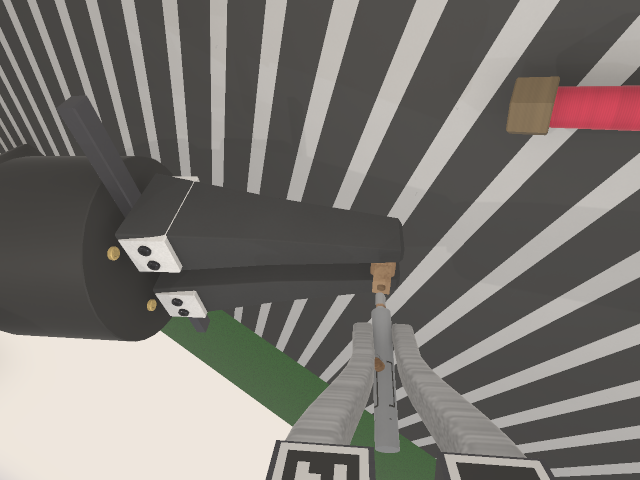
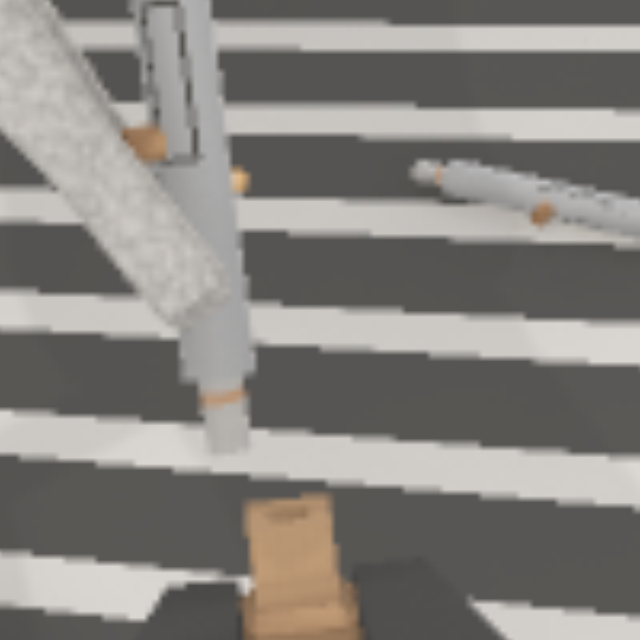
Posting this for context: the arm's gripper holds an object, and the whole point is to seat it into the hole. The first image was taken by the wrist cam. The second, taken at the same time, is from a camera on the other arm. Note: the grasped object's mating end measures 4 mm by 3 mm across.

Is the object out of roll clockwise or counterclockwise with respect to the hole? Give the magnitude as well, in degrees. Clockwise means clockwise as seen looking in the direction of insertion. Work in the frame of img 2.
Can't tell exactly from this view: somewhere between 19.0° counterclockwise and 53.0° counterclockwise. A closer look or another angle would help.
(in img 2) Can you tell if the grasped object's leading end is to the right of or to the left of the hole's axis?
Left
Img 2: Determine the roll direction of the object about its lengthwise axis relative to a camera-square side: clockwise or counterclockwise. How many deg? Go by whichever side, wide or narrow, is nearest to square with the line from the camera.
Unclear from this view: somewhere between 11.0° clockwise and 54.0° counterclockwise. A closer look or another angle would help.
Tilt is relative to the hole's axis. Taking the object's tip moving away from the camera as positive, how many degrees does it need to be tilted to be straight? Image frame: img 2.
6.4°
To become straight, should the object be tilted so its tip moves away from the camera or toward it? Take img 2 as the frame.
It should be tilted so its tip moves away from the camera.
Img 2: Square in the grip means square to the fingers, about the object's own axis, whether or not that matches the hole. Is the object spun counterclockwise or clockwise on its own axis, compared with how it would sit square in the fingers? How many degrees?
Unclear from this view: somewhere between 2.0° counterclockwise and 36.0° counterclockwise. I'd look again from closer, or from another side.
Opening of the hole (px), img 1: [381, 287]
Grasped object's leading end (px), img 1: [380, 295]
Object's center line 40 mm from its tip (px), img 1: [385, 417]
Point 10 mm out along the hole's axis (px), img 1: [379, 310]
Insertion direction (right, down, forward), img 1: [0.19, -0.72, 0.67]
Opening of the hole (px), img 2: [288, 513]
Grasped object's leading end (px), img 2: [230, 450]
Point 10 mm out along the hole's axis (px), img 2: [276, 408]
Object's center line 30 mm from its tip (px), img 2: [184, 101]
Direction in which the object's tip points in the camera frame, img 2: [0.14, 0.94, 0.30]
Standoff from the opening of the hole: 6.6 mm
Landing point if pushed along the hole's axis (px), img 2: [238, 519]
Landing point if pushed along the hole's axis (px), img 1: [381, 280]
